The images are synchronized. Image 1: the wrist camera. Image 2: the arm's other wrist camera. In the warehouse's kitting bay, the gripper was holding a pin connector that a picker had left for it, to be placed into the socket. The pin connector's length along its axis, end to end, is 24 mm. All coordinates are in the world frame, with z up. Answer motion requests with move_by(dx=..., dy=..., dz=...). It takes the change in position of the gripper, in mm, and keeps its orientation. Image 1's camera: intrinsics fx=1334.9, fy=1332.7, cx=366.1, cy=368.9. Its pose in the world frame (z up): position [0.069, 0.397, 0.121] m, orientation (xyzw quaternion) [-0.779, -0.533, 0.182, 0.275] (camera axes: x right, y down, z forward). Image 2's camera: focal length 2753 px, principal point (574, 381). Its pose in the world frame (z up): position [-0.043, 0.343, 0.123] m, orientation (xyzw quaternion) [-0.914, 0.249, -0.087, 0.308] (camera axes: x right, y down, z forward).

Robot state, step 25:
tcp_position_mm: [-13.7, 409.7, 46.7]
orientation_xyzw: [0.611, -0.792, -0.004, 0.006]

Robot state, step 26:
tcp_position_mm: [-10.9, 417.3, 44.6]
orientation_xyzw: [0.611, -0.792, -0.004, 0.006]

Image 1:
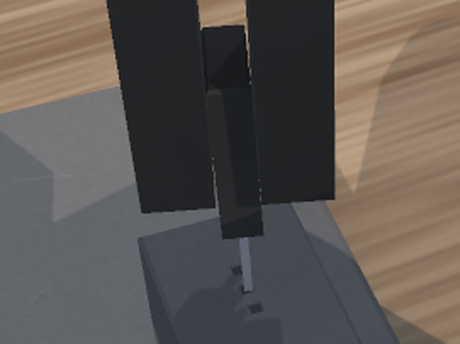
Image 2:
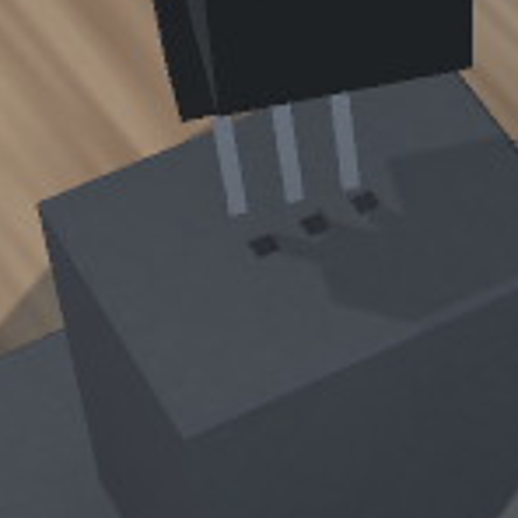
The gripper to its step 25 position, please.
move_by(dx=-2.8, dy=-7.6, dz=2.1)
